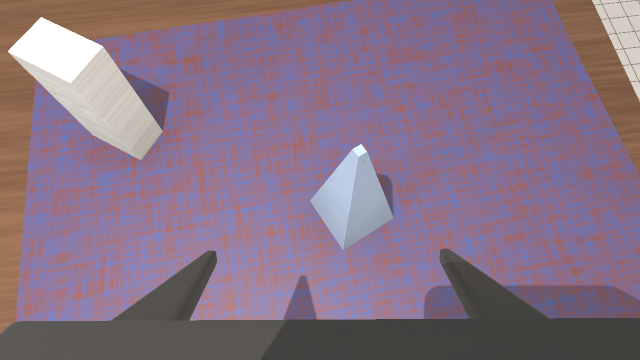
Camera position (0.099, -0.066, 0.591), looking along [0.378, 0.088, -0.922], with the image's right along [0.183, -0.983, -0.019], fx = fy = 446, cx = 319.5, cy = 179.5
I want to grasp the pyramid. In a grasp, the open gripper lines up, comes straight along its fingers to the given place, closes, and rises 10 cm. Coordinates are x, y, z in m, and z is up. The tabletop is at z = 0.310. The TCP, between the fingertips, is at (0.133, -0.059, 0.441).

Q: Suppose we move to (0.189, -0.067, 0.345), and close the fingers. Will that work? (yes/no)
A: no
